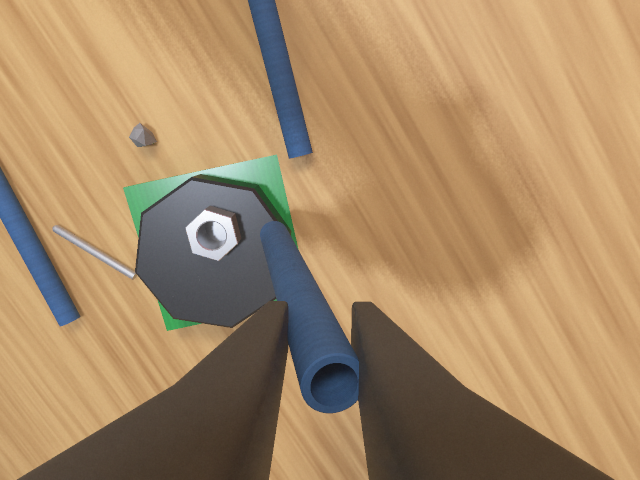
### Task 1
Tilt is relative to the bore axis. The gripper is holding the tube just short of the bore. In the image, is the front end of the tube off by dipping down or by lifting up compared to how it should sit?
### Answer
up
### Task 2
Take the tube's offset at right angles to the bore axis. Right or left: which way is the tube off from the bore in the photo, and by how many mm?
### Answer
Right, 32 mm
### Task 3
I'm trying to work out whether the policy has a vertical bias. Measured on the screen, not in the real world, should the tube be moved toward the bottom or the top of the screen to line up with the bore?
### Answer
Bottom
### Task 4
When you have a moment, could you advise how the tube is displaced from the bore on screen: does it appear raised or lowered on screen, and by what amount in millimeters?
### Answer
Raised, 2 mm
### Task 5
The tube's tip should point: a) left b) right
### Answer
b
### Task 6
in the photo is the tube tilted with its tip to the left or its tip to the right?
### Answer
left
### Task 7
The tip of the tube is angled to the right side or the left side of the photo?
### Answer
It is angled to the left side.
